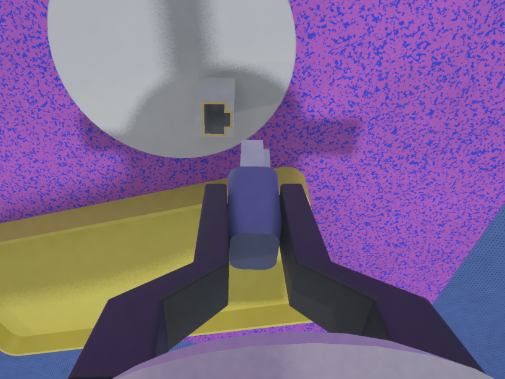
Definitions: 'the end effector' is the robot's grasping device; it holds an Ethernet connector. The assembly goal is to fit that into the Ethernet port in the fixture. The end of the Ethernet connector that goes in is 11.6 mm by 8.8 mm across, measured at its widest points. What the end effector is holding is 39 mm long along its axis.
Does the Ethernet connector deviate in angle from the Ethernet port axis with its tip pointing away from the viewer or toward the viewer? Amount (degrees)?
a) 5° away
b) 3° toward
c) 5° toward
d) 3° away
c
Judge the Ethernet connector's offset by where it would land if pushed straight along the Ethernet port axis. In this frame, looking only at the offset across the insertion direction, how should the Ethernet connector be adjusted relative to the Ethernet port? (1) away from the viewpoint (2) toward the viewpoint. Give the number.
1
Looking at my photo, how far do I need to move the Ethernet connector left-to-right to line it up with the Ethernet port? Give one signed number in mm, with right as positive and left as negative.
-13.1 mm
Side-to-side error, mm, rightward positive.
13.1 mm
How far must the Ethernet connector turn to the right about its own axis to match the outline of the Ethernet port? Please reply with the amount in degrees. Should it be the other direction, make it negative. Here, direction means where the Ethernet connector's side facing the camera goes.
0
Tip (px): (251, 154)
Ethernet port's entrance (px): (214, 119)
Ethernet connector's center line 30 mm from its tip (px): (253, 226)
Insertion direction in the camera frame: [0.05, -0.67, 0.74]
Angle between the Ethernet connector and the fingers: 9°
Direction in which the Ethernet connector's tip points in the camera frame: [0.04, -0.73, 0.68]
